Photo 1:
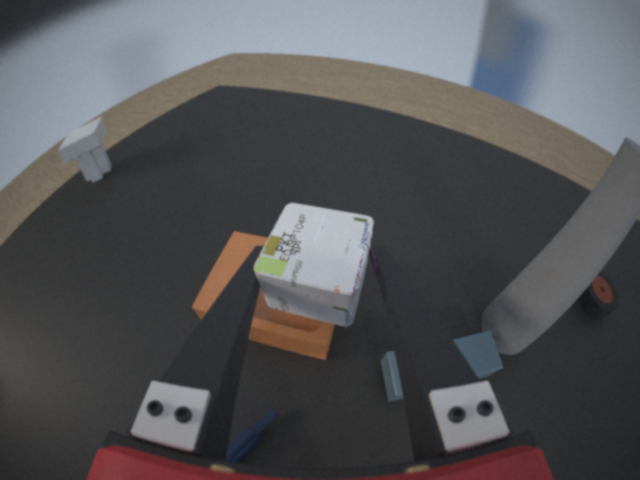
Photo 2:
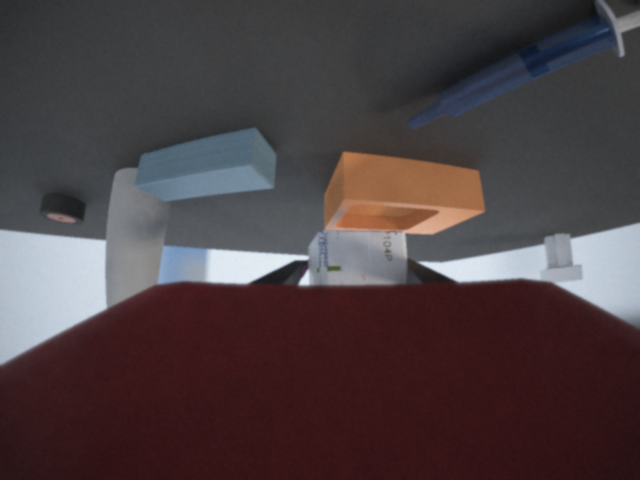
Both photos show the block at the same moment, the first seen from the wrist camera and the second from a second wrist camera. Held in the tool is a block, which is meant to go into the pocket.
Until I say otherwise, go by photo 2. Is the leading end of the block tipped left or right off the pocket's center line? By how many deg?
Left, 2 degrees

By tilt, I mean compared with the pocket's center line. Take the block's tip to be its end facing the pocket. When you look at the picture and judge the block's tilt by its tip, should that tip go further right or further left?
The tip should go further right.

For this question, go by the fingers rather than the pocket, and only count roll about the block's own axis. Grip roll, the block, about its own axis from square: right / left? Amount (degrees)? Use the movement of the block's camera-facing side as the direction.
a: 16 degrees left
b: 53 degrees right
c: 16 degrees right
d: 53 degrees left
c

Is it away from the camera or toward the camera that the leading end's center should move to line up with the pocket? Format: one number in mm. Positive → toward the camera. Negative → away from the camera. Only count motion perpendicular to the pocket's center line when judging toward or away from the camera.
-6.2

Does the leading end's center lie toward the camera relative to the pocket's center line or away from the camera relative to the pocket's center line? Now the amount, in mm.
Toward, 6.2 mm

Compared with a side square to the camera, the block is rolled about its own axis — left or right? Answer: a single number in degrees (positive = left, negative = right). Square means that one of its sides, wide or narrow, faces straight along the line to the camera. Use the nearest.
-17

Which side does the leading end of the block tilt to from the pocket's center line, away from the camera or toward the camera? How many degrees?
0 degrees

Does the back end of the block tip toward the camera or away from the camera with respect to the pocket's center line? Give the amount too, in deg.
0 degrees
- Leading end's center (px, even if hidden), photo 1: (319, 281)
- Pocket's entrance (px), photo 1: (287, 284)
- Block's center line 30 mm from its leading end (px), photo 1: (316, 242)
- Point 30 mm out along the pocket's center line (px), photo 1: (281, 250)
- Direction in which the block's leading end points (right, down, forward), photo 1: [0.04, 0.65, 0.76]
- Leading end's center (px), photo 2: (352, 239)
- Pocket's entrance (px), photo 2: (384, 219)
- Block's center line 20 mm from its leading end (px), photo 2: (354, 278)
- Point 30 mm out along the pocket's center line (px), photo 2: (386, 274)
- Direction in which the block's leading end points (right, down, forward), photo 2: [-0.03, -0.98, 0.20]
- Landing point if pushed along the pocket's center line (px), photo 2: (352, 217)
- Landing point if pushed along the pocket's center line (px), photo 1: (319, 293)

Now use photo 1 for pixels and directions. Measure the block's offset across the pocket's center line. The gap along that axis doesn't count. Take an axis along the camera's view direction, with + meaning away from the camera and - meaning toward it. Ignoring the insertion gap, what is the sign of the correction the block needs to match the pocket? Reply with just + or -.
+

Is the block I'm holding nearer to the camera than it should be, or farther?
It's nearer than it should be.
